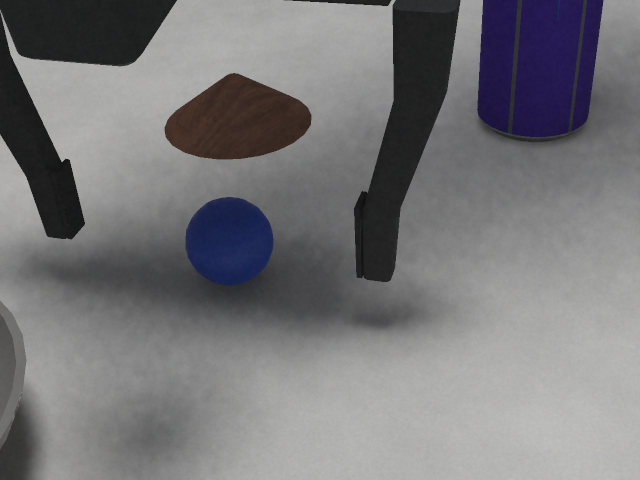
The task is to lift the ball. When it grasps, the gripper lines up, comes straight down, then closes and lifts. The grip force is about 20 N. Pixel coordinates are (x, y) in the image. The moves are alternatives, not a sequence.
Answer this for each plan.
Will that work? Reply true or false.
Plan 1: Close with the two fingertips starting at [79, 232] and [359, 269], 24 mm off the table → false
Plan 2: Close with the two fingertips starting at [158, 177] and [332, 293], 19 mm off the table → true
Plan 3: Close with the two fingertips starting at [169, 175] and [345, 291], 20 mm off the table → true
